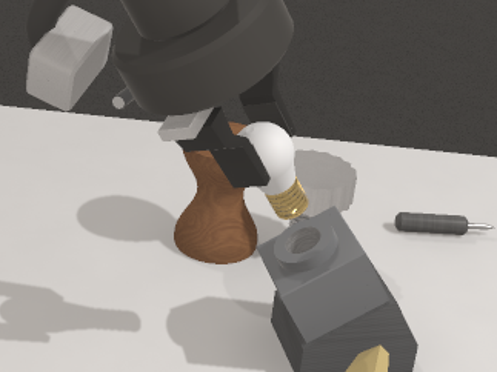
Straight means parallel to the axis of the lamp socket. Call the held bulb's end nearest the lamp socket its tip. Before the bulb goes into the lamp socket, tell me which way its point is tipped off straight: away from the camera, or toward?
Away
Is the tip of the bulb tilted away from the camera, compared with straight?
Yes
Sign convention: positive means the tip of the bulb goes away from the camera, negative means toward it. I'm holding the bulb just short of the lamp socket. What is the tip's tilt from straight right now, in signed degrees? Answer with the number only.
3
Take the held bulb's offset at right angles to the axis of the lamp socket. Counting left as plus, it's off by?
-3 mm
